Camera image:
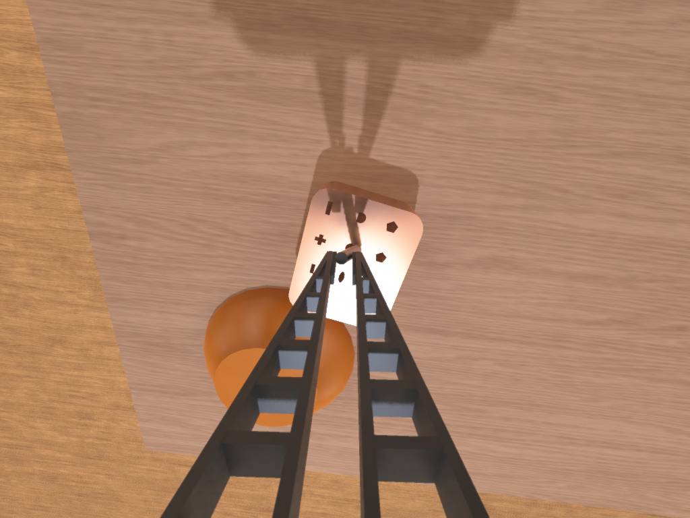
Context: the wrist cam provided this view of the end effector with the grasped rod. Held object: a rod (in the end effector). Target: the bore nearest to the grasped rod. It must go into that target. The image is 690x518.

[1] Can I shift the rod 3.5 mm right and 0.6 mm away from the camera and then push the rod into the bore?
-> Not yet. That move goes the wrong way. Tilt the rod's tail end 11° right and 13° away from the camera, pivoting on its leading end. Shift the rod 3.5 mm left and 0.6 mm away from the camera. Then slide it straight in.
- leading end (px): (356, 250)
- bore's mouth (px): (350, 248)
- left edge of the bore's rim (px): (345, 248)
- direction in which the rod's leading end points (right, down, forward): [0.24, -0.14, 0.96]
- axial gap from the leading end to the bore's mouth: 2.9 mm
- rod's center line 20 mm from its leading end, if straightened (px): (355, 263)
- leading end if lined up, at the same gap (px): (350, 250)
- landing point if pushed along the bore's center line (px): (356, 248)
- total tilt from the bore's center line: 17°
